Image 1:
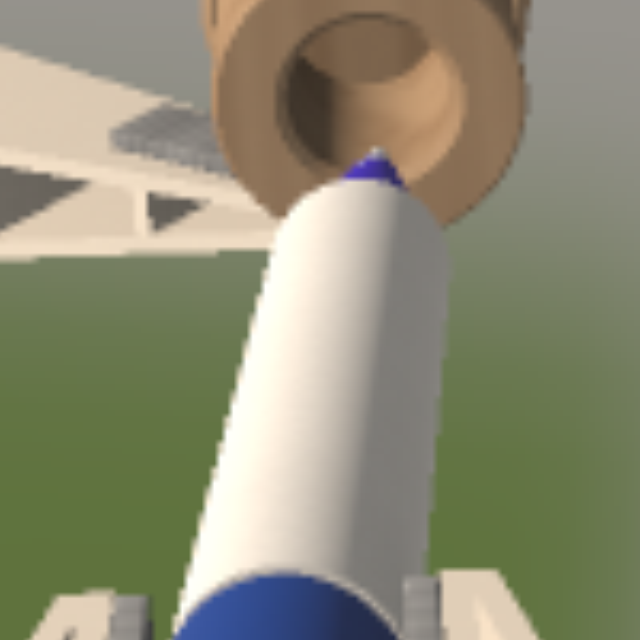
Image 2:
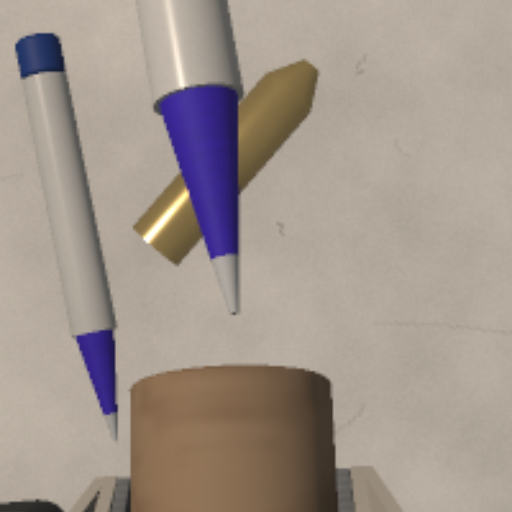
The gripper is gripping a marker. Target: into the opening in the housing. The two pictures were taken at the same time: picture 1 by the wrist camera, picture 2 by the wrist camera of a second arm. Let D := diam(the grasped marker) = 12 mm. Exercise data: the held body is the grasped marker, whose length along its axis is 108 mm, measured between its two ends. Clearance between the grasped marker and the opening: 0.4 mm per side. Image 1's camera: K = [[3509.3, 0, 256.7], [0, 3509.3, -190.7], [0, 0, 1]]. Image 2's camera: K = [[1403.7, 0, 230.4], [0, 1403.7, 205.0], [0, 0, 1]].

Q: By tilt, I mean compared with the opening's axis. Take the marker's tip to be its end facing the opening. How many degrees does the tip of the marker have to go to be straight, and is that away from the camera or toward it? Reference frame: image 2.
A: 3°, toward the camera
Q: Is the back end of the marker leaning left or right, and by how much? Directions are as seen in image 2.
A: Left, 8°
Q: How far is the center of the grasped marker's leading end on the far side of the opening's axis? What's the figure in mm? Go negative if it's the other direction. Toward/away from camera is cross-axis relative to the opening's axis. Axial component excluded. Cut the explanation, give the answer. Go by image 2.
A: +0.5
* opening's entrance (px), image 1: (369,102)
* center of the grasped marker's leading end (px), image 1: (379,155)
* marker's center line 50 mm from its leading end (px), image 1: (343,368)
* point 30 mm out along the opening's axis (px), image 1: (375,259)
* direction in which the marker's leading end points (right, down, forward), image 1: [0.08, -0.16, 0.98]
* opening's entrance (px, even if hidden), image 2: (230,385)
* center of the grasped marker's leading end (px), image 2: (234,313)
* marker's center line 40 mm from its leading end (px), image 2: (184,20)
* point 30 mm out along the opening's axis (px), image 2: (222,155)
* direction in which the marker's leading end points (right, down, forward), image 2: [0.16, 0.95, -0.27]
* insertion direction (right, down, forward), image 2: [0.03, 0.95, -0.32]
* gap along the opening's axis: 9.1 mm
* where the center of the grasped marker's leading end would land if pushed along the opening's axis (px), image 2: (237,385)
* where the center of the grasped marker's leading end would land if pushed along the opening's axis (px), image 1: (377,110)
